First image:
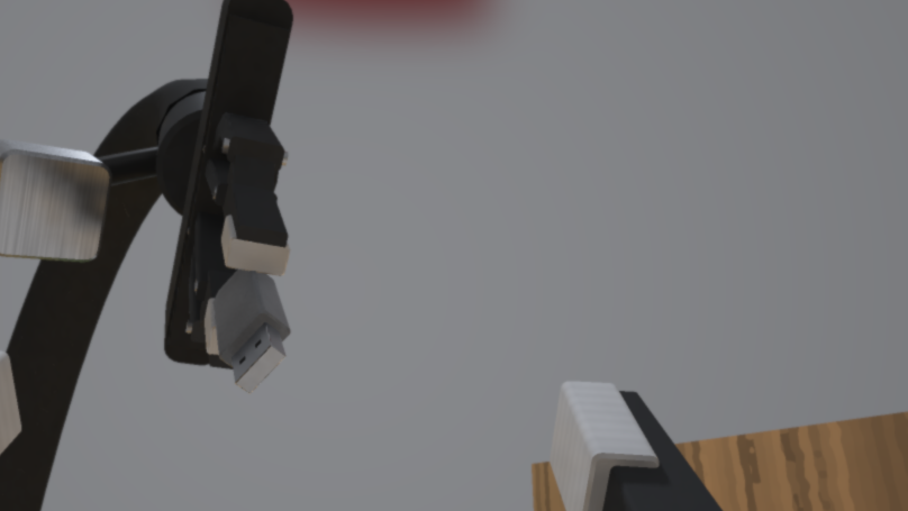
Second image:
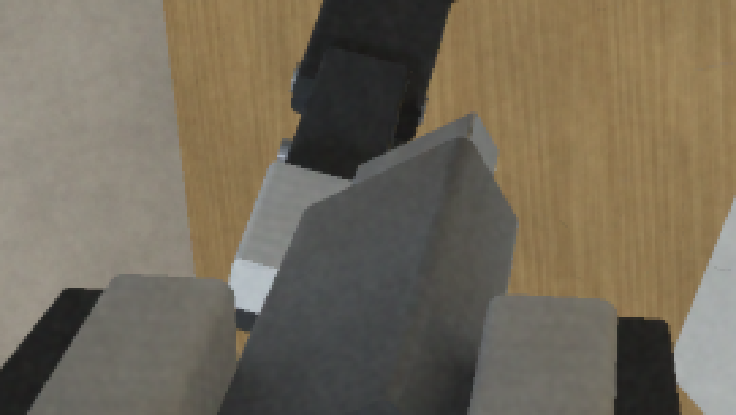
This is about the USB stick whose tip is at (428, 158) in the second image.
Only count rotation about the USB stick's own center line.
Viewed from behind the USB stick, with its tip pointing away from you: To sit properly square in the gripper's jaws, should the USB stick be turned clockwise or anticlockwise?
clockwise
